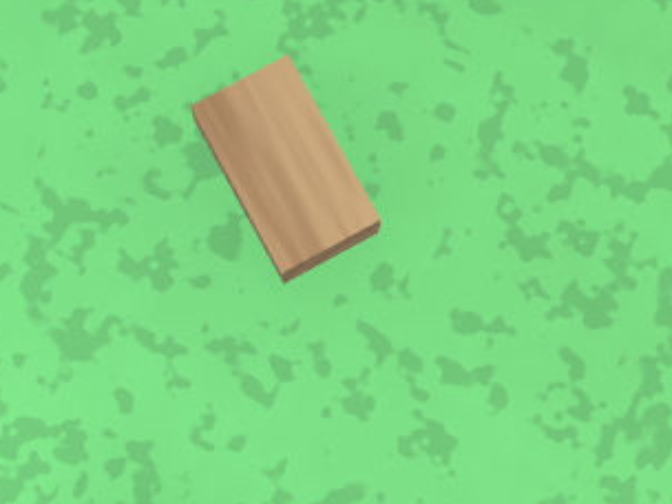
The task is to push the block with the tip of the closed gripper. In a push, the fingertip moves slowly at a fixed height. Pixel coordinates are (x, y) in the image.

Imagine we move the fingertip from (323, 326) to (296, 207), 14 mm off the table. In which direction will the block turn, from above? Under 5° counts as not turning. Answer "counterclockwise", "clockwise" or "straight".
straight

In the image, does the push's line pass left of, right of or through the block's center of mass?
Through it

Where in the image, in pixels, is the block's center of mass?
(285, 170)

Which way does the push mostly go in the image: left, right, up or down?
up
